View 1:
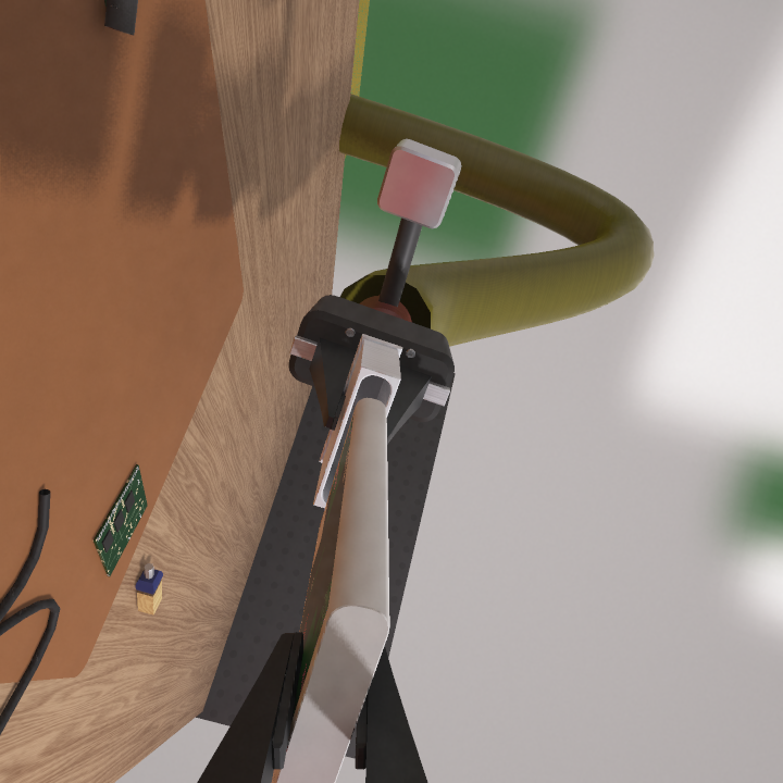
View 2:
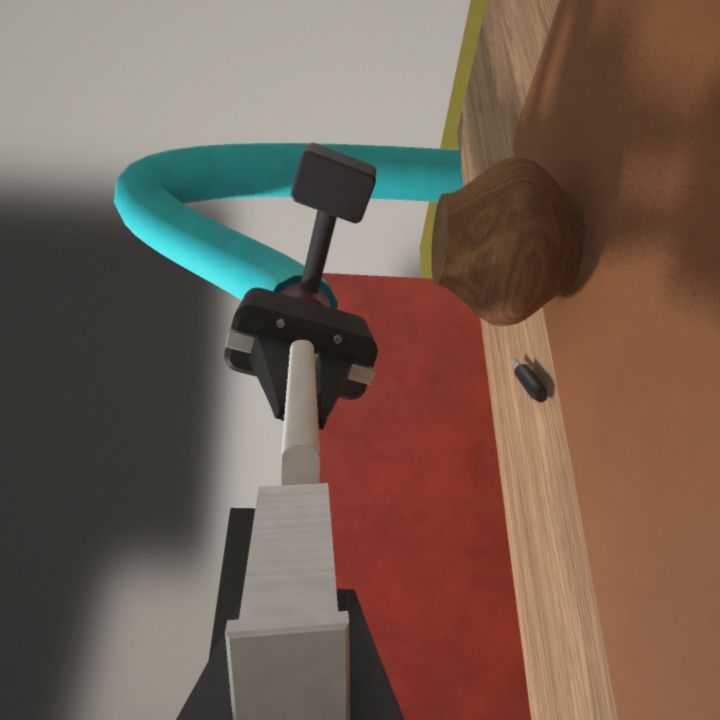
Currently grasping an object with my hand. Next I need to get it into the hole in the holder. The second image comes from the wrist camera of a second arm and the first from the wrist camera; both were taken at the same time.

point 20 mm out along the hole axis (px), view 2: [298, 544]
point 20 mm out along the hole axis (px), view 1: [353, 466]
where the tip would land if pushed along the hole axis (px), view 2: [298, 593]
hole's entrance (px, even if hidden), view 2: [298, 593]
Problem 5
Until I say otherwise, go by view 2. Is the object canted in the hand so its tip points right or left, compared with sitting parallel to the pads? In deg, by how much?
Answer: 0°
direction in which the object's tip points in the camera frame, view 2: [0.11, 0.30, -0.95]
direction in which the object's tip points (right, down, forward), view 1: [-0.03, -0.31, 0.95]
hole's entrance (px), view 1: [355, 444]
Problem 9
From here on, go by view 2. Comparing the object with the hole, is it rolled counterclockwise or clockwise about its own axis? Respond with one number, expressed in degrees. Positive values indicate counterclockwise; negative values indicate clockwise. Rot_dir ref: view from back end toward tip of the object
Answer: +3
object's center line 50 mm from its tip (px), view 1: [342, 552]
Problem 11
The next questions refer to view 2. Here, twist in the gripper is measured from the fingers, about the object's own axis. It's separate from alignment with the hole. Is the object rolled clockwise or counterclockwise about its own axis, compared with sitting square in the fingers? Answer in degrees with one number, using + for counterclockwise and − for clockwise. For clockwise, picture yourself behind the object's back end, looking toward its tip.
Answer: -15
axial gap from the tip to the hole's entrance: 24.8 mm
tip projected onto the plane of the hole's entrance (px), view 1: [355, 443]
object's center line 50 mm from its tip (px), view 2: [300, 454]
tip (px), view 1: [351, 471]
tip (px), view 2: [299, 533]
